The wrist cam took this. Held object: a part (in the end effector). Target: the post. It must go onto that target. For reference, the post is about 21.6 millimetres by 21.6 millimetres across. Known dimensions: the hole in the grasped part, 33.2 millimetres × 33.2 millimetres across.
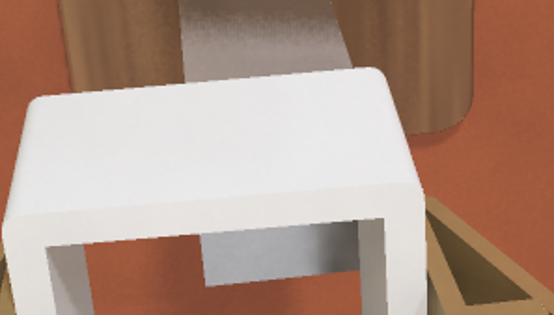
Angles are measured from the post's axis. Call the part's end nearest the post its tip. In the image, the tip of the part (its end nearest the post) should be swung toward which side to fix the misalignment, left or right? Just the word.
left
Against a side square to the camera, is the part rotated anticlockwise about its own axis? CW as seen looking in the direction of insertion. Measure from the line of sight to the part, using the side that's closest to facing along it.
Yes
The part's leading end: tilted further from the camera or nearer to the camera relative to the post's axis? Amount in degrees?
2° further
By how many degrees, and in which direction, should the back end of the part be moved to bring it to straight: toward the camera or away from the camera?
2°, away from the camera
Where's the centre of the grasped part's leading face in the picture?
[219, 227]
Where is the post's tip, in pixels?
[286, 208]
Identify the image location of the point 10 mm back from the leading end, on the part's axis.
[223, 286]
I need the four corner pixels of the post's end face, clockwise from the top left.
[190, 144], [372, 125], [377, 268], [205, 286]
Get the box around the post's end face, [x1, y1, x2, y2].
[190, 125, 377, 286]
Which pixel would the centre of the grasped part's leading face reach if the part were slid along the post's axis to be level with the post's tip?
[218, 219]
